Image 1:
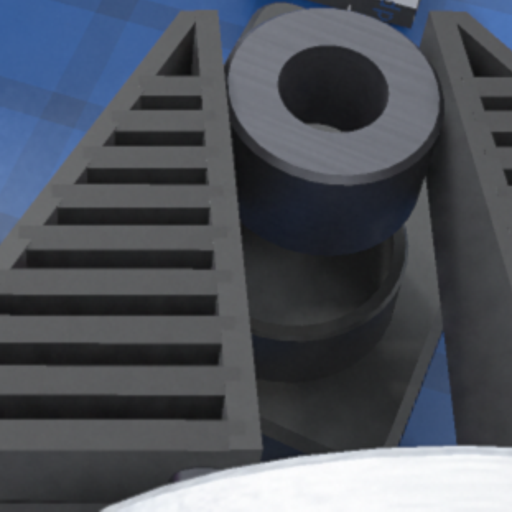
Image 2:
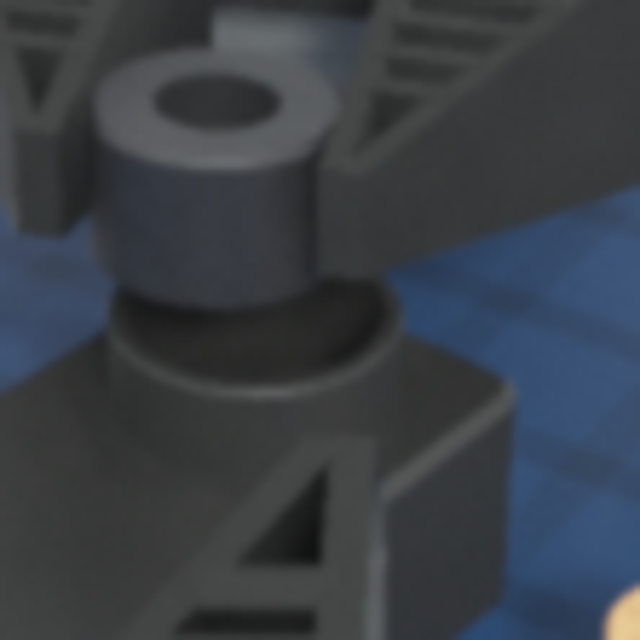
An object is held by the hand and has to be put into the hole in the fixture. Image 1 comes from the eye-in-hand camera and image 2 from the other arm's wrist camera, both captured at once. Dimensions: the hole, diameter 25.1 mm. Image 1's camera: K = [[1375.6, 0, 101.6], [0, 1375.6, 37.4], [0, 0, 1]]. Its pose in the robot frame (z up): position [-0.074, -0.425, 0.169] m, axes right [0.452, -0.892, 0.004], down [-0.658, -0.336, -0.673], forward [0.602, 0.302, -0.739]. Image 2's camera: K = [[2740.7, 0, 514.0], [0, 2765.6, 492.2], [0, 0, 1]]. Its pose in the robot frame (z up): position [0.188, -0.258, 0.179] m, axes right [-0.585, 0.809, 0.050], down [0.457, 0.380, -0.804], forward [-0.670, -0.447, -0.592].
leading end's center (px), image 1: (316, 165)
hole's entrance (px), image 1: (285, 231)
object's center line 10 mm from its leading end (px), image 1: (327, 113)
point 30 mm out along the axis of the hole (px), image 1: (316, 62)
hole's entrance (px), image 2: (255, 308)
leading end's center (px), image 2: (217, 243)
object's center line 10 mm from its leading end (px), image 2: (217, 146)
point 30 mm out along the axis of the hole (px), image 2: (253, 23)
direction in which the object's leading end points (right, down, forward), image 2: [-0.06, 0.83, 0.56]
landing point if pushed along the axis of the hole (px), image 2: (218, 321)
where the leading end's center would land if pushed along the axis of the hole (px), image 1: (307, 209)
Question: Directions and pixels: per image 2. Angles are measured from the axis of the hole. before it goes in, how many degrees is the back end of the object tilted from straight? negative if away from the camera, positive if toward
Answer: -2°
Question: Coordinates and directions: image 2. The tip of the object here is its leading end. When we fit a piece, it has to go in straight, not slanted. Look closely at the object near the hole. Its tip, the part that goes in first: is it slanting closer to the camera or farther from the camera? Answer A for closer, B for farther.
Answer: A
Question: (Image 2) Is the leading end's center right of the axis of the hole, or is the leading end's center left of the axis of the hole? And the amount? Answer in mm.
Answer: left, 3.5 mm
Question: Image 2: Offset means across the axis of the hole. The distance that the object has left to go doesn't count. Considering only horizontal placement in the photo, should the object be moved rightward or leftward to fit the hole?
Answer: It should be moved rightward.
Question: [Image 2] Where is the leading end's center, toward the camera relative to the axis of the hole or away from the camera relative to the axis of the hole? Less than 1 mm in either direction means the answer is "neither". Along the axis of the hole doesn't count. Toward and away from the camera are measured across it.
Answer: toward
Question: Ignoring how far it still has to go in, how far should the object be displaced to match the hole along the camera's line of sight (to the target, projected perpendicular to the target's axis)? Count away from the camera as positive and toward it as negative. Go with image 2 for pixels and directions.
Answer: +2.3 mm
